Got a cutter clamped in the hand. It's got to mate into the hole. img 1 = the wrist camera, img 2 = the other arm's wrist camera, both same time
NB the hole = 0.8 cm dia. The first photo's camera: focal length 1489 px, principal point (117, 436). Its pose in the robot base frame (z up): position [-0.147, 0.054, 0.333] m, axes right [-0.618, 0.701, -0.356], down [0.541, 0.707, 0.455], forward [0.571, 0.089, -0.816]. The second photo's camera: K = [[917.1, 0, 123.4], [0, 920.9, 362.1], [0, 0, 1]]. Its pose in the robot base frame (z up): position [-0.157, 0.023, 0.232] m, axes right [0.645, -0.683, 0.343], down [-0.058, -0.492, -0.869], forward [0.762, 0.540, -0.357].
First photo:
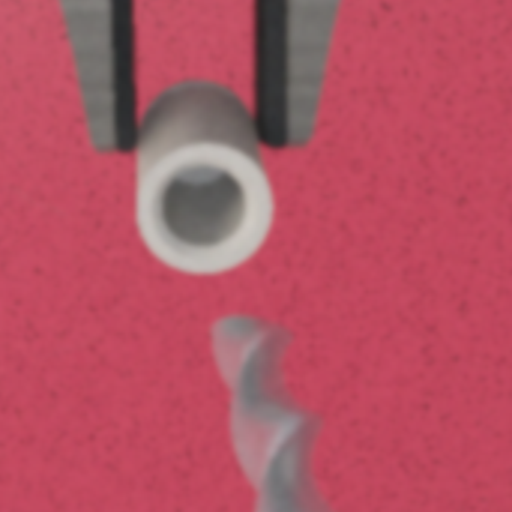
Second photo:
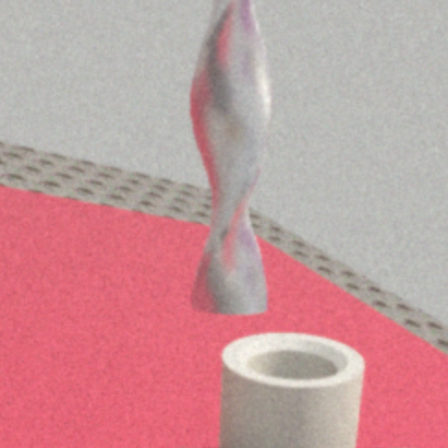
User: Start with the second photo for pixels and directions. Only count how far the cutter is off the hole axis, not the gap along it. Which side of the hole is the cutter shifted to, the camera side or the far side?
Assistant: The far side, 11.6 mm.
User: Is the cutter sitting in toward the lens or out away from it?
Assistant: out
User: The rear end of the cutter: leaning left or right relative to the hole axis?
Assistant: Left
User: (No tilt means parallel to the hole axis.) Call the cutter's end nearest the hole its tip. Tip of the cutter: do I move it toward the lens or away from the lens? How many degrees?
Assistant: Toward the lens, 3°
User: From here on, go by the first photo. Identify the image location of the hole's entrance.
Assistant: (204, 209)
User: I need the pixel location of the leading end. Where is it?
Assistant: (250, 333)
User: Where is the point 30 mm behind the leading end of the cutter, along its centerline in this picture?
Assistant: (290, 476)
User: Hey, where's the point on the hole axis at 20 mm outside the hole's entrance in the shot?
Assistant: (213, 293)
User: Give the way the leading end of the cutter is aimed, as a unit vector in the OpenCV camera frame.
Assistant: [-0.02, -0.43, 0.90]
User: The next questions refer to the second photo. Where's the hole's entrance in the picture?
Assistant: (292, 358)
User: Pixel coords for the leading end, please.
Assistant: (228, 308)
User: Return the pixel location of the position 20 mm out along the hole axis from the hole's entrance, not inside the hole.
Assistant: (310, 127)
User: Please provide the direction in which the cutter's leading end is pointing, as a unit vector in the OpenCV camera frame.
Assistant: [0.04, 0.90, 0.42]
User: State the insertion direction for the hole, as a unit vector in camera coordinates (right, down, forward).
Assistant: [0.00, 0.92, 0.39]
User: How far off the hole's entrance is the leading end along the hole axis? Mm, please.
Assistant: 0.3 mm
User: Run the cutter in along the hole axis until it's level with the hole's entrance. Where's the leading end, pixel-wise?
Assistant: (228, 310)
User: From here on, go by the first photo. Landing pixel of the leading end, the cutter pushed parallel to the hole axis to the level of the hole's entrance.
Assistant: (250, 332)
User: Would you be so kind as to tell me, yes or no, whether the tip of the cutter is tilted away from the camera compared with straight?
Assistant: Yes
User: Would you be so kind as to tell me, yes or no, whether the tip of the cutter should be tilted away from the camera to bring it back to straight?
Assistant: No
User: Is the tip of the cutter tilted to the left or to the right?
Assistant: The tip is tilted to the left.
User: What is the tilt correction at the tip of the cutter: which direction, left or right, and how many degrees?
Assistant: Right, 2°
